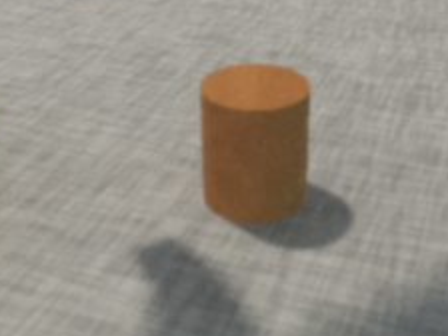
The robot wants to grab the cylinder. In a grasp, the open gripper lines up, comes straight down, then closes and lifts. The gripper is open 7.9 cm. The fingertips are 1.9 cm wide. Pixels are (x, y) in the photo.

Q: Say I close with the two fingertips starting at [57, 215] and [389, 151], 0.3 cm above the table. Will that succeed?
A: Yes.
